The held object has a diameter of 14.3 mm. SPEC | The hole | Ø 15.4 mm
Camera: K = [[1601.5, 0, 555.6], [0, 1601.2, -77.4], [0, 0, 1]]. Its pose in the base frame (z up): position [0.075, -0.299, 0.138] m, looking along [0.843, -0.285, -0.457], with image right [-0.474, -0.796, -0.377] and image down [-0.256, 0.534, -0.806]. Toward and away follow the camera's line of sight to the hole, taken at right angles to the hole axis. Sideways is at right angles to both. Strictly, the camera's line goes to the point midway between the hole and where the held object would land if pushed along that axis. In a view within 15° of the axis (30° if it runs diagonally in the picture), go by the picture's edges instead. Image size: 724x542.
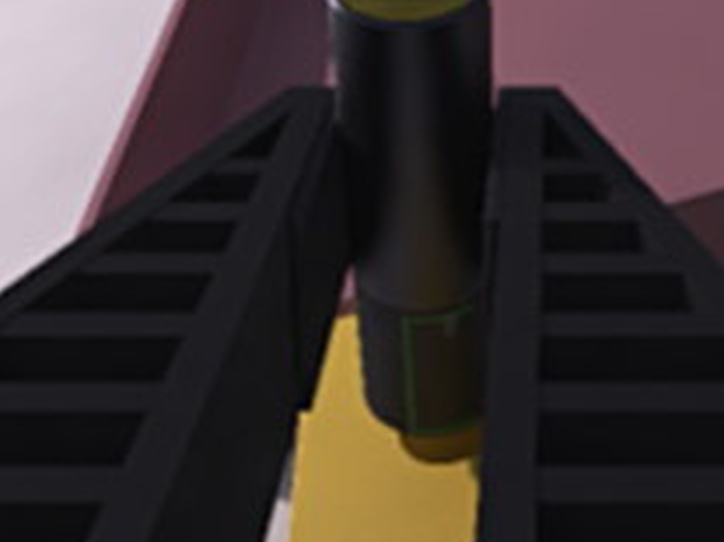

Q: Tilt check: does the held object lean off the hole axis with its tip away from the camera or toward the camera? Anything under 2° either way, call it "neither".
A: Away
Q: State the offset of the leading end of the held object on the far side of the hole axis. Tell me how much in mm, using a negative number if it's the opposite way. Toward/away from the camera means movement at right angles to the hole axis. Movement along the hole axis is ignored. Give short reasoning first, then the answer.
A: Tip at x=432, y=385, hole at x=464, y=404
Gap along the axis ≈ 4.6 mm
Pushed straight in, it lands at x=450, y=414
Its miss has a component of 0.7 px toward the camera
Scale that way ≈ 6.36 px/mm
Offset = 0.7 / 6.36 = 0.1 mm
Answer: -0.1
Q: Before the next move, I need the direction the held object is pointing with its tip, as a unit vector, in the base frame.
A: [0.22, 0.31, -0.93]
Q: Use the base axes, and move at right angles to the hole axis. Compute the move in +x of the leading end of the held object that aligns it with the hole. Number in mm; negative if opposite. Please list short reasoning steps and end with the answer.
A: Move right ≈ 1.8 mm, along [-0.09, -1.00, 0.00]
Move away from the camera ≈ 0.1 mm, along [1.00, -0.09, 0.00]
x: 1.8 × -0.09 + 0.1 × 1.0 = -0.1 mm
Answer: -0.1
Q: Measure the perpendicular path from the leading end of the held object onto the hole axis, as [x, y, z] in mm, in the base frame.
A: [-0.1, -1.8, 0.0]
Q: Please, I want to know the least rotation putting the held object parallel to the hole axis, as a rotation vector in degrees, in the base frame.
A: [-18, 13, 0]
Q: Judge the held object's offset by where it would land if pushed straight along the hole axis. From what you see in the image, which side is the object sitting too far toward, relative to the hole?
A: The left
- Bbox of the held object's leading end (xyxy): [362, 334, 501, 439]
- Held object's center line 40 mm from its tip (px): x=414, y=70
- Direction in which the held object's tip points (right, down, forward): [0.00, 0.86, 0.52]
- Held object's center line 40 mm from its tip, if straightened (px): x=252, y=90
